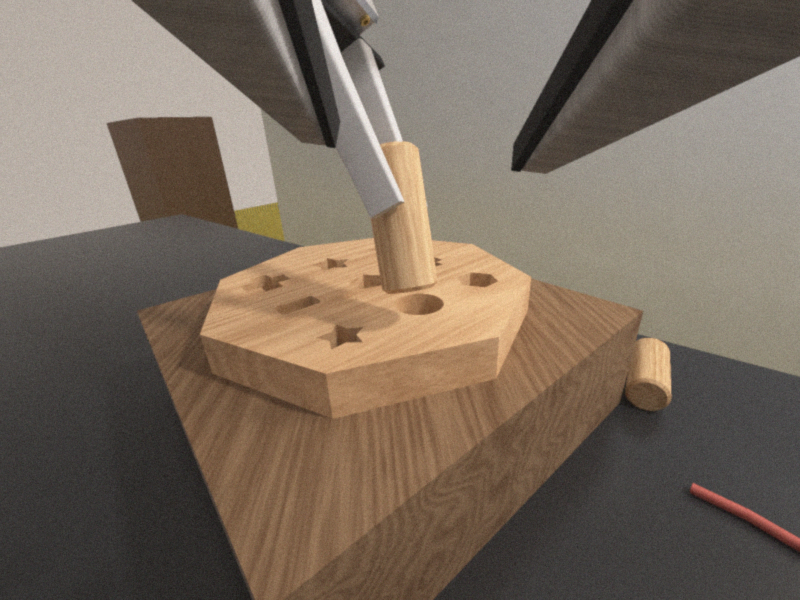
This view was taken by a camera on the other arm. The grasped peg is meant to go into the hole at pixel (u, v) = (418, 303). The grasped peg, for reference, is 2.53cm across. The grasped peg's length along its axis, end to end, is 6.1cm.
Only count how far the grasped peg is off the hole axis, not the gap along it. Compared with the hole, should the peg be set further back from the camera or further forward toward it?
Further back

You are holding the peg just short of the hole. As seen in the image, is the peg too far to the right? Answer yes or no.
No

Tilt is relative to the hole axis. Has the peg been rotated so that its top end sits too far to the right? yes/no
no

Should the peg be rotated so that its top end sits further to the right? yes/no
yes

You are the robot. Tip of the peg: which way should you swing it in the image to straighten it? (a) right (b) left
b

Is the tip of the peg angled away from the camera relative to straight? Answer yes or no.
no

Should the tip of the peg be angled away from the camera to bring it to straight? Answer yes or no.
yes
